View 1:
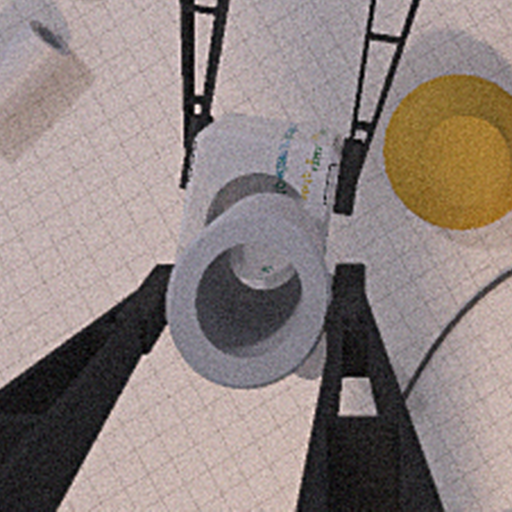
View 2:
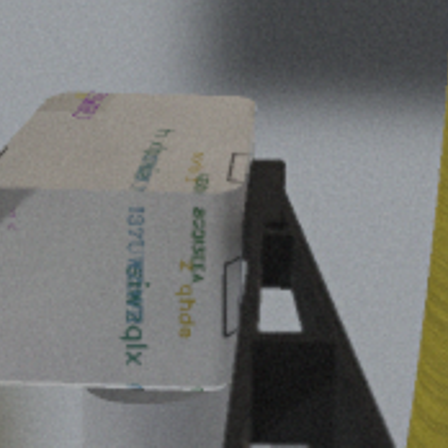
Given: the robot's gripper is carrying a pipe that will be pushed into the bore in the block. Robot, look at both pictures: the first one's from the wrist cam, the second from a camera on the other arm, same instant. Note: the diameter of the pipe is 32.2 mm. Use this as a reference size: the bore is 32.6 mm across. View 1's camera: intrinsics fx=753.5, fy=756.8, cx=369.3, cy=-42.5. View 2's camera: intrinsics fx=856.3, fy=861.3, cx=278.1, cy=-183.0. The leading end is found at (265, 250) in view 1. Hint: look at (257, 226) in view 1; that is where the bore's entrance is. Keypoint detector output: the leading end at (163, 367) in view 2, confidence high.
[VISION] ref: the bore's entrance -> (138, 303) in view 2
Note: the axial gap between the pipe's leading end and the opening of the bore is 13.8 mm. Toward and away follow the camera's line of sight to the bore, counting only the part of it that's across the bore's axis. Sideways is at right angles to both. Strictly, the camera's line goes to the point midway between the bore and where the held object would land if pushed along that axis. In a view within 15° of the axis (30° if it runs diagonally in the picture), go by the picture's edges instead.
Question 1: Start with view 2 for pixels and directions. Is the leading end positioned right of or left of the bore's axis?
Right
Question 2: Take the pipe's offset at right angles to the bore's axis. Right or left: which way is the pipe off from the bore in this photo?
It's off to the right.
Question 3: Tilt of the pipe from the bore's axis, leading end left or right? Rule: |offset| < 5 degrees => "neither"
neither
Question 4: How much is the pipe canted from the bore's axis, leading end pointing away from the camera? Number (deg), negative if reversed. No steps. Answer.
+12.8
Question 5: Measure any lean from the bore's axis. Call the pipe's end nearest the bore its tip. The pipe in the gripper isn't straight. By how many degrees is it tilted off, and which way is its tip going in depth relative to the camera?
12.8°, tip away from the camera
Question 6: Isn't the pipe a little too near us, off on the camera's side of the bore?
No
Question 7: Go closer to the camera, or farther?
Closer.
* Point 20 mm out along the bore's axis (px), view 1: (246, 248)
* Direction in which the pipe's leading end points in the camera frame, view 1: [-0.09, 0.25, 0.96]
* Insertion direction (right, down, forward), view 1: [0.01, 0.05, 1.00]
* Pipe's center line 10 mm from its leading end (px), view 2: (164, 424)
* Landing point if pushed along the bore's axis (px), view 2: (164, 298)
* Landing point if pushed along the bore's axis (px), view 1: (272, 235)
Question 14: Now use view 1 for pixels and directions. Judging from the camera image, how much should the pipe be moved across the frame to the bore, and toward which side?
5.2 mm toward the left
